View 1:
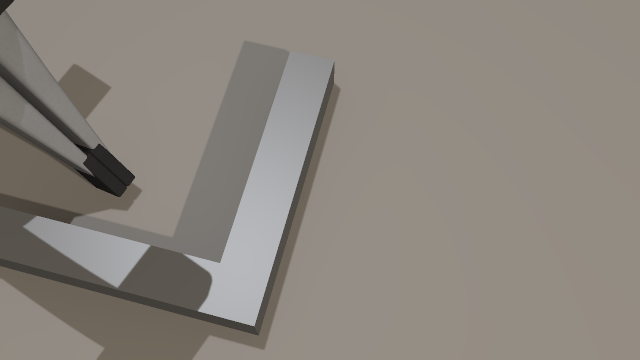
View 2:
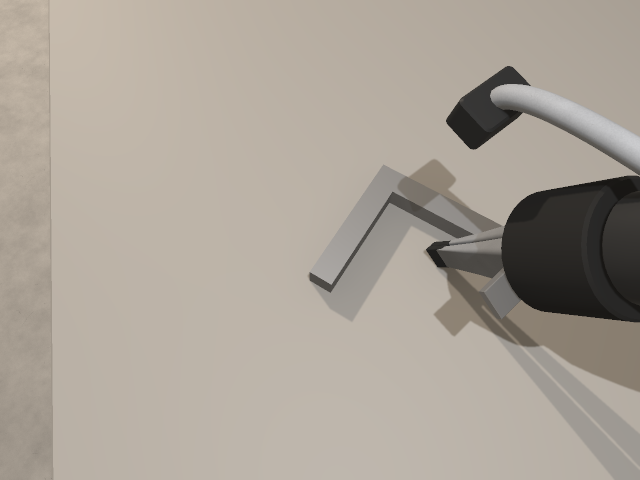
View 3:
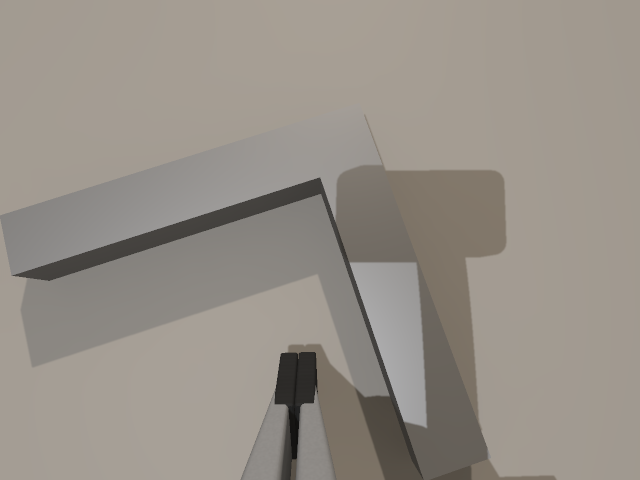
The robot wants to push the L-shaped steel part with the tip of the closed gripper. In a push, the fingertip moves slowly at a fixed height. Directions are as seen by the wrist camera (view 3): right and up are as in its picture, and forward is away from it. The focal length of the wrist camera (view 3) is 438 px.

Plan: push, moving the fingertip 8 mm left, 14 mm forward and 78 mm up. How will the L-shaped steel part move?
It slides along with almost no turn.
